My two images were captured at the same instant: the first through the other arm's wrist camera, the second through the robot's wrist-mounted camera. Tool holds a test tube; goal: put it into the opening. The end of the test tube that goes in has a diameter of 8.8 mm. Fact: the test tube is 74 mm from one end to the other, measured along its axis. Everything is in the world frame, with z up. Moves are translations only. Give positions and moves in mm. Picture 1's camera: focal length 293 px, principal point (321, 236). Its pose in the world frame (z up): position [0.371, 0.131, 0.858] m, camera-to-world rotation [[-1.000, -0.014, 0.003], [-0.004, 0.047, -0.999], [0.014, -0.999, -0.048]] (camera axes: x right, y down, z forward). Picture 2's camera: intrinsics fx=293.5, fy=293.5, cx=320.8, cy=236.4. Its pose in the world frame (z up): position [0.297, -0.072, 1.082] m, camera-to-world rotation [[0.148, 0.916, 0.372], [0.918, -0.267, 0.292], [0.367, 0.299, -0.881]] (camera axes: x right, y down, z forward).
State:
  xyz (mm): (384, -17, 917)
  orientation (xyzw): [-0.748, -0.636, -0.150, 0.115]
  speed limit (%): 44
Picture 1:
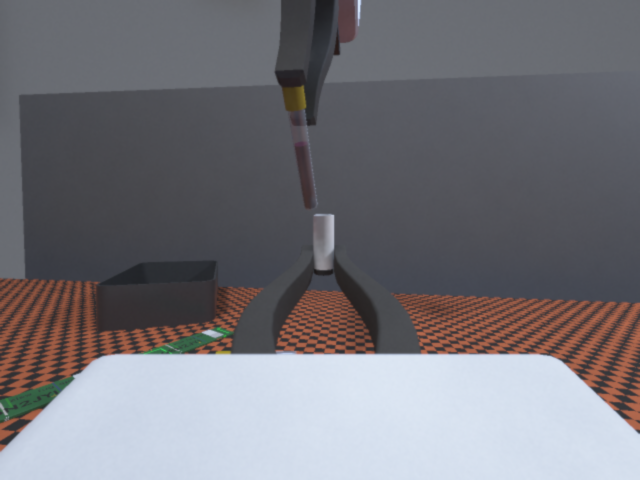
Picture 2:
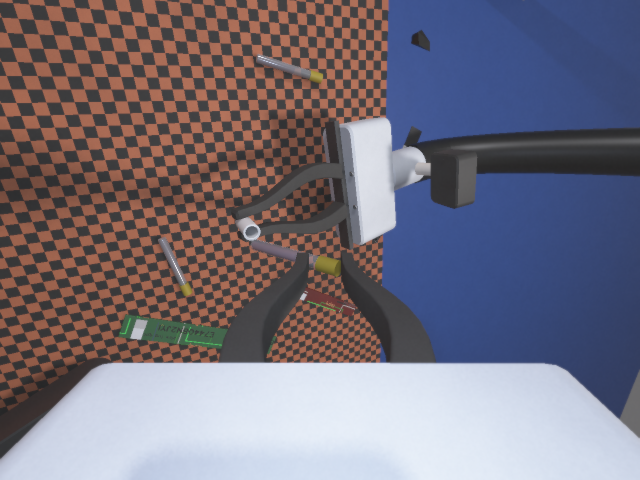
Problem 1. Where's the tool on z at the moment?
917

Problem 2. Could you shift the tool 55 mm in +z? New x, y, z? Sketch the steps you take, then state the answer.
Now at (384, -17, 917)
Move by (0, 0, 55)
x: 384 + 0 = 384
y: -17 + 0 = -17
z: 917 + 55 = 972
=> (384, -17, 972)
